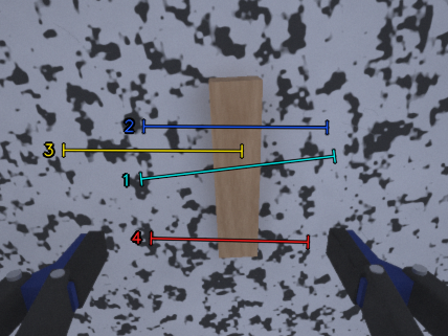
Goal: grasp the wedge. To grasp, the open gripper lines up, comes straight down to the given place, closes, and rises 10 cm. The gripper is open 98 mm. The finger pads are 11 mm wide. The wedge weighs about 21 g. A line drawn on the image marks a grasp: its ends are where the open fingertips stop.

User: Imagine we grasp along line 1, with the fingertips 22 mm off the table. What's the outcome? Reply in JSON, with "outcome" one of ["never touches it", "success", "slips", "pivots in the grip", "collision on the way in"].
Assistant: {"outcome": "never touches it"}
